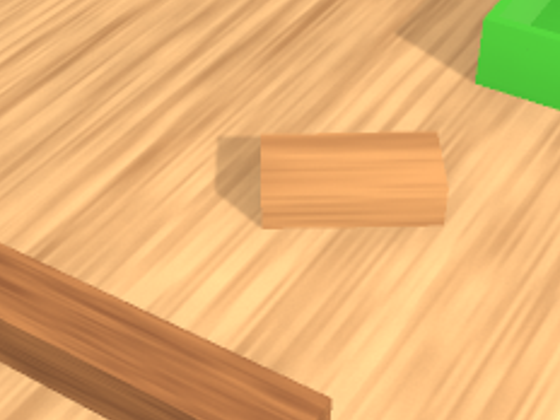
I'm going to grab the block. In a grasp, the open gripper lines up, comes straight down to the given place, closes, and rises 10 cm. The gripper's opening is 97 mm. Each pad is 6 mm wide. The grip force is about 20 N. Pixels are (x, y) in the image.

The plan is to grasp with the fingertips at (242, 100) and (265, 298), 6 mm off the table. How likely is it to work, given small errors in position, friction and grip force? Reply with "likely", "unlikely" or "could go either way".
could go either way
